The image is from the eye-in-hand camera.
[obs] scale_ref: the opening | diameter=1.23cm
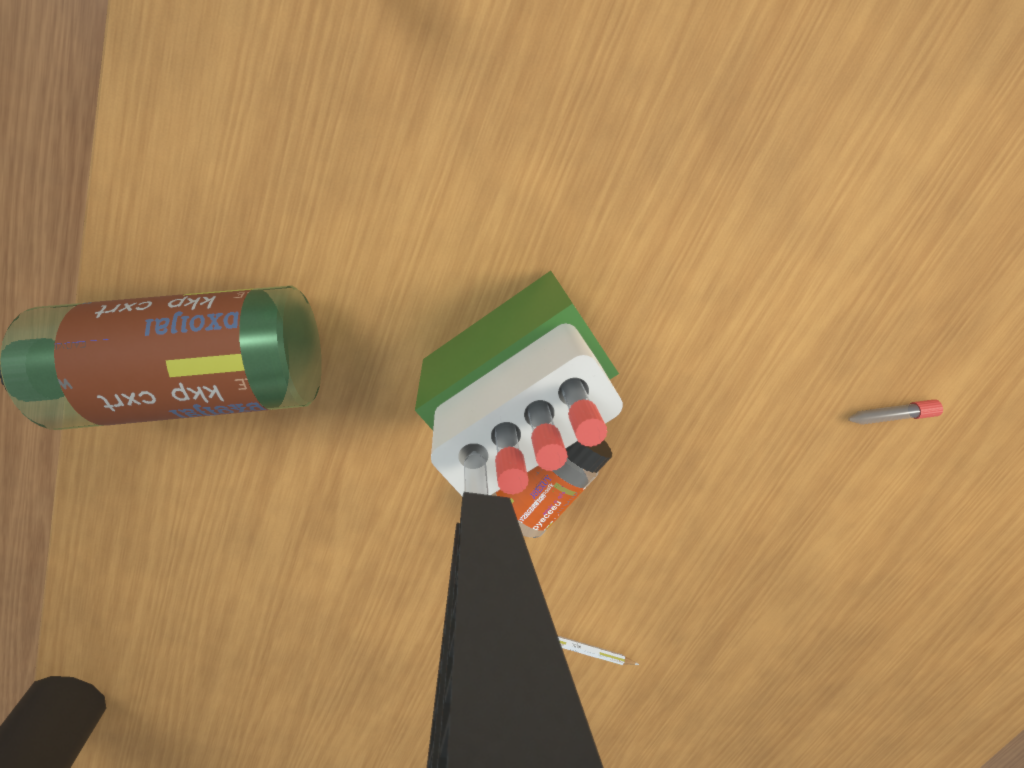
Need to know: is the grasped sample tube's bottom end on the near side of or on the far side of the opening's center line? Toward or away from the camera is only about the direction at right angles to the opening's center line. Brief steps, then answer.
Tip at [474, 453], opening at [473, 456]
Gap along the axis ≈ 0.2 mm
Pushed straight in, it lands at [474, 453]
Its miss has a component of 3.2 px to the near side
Scale that way ≈ 2.1 px/mm
Offset = 3.2 / 2.1 = 1.5 mm
=> Near side
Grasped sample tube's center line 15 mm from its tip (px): [475, 474]
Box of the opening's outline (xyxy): [458, 443, 488, 468]
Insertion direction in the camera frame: [-0.09, -0.42, 0.90]
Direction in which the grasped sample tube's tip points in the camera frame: [-0.09, -0.42, 0.90]
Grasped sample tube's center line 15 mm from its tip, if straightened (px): [475, 474]
